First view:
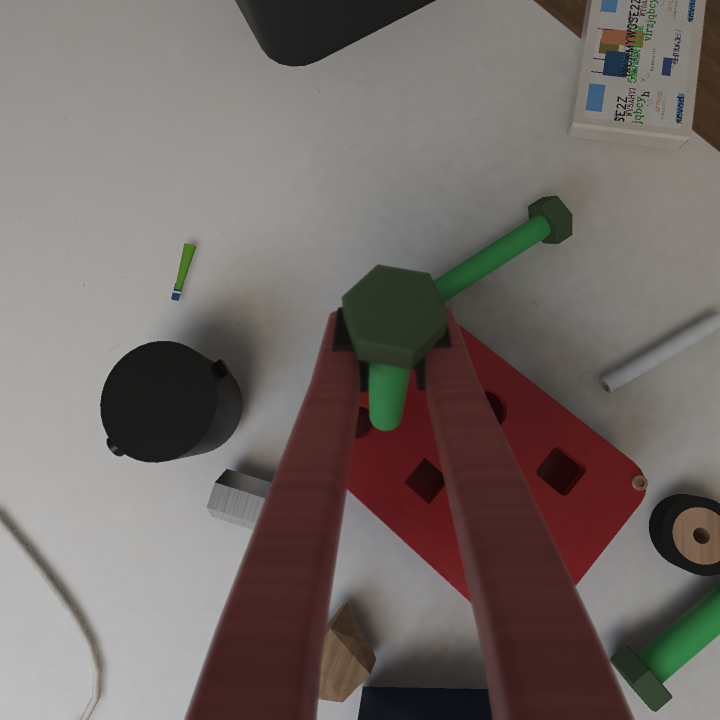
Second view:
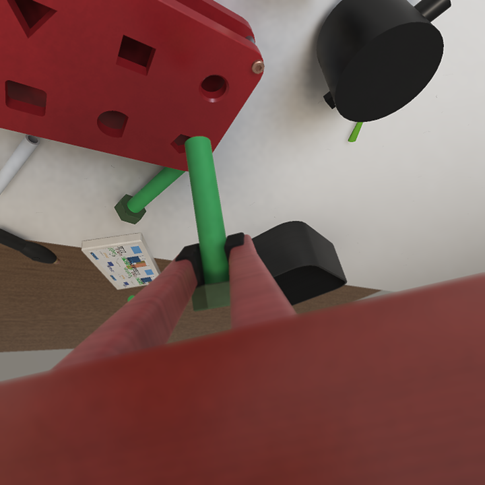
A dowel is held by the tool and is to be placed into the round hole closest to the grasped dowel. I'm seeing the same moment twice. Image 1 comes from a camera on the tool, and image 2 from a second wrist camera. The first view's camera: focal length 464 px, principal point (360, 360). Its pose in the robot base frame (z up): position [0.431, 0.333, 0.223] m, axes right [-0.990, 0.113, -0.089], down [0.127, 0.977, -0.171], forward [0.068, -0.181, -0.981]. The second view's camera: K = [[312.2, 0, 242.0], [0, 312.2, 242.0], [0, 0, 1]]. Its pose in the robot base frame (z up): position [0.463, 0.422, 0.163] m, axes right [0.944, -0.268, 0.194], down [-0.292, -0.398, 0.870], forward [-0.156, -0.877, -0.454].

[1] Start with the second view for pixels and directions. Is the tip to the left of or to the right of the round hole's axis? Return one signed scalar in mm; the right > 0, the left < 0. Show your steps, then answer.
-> Tip at (197, 143), round hole at (214, 88)
Gap along the axis ≈ 31.3 mm
Pushed straight in, it lands at (189, 96)
Its miss has a component of 25.9 px to the left
Scale that way ≈ 2.05 px/mm
Offset = 25.9 / 2.05 = 12.6 mm
So: -12.6

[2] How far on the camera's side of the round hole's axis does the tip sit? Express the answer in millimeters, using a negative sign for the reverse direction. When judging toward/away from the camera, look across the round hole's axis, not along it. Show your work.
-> Tip at (197, 143), round hole at (214, 88)
Gap along the axis ≈ 31.3 mm
Pushed straight in, it lands at (189, 96)
Its miss has a component of 3.3 px further from the camera
Scale that way ≈ 1.84 px/mm
Offset = 3.3 / 1.84 = 1.8 mm
So: -1.8

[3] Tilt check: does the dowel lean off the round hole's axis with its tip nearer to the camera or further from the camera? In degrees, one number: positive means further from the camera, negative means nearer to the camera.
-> -16

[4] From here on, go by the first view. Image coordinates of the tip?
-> (385, 415)

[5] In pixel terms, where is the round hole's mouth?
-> (358, 420)

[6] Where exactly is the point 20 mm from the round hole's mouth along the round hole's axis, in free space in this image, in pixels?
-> (353, 418)

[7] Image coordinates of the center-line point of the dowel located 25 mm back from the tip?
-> (387, 388)

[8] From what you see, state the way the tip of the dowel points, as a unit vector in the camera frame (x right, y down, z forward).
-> [0.02, 0.43, 0.90]

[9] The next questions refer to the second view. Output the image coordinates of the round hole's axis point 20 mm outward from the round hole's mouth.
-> (220, 117)

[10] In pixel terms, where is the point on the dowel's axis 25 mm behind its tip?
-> (205, 196)

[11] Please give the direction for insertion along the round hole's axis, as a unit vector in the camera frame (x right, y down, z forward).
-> [-0.19, -0.87, 0.45]

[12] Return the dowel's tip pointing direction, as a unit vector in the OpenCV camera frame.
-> [-0.17, -0.97, 0.19]

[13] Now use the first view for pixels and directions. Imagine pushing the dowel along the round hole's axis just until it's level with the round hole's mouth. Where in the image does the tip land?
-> (388, 419)

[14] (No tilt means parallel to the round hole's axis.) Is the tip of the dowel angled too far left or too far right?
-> Too far left

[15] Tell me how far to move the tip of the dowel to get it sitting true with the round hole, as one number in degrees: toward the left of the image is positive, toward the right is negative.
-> -4°
